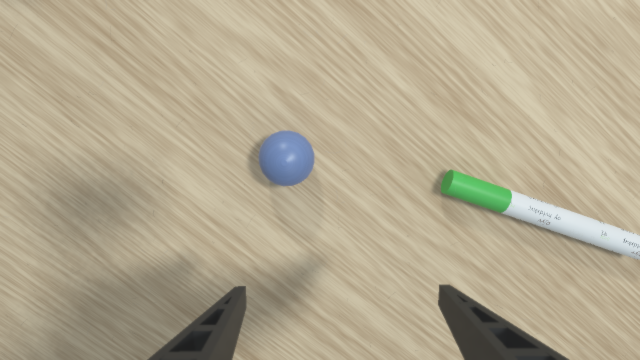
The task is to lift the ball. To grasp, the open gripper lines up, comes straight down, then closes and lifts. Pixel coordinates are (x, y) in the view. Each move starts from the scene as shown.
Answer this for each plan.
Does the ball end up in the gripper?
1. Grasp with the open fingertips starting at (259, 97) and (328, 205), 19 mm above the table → Yes
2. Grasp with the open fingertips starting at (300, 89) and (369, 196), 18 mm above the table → No
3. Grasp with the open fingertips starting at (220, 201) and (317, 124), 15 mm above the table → Yes
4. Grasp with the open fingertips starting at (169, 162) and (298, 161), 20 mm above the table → No
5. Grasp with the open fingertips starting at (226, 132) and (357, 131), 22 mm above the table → No
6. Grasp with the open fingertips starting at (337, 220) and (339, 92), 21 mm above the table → No
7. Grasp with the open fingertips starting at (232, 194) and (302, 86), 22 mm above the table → No
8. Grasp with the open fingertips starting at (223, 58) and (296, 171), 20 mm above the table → No
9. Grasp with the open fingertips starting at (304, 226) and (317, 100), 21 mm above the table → No
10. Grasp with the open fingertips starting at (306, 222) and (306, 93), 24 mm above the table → No
